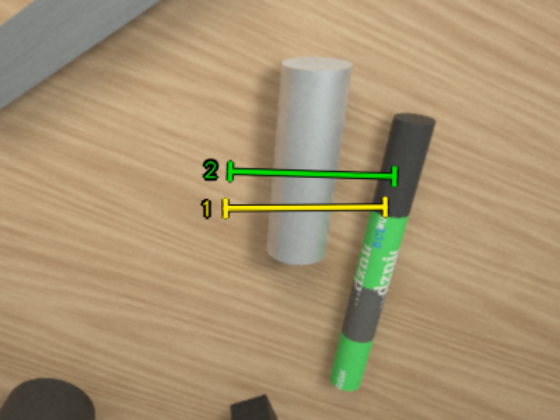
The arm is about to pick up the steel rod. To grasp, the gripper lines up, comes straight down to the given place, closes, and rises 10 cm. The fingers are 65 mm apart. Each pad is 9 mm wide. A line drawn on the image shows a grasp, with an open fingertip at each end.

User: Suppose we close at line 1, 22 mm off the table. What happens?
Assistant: It slips out of the fingers as they lift.
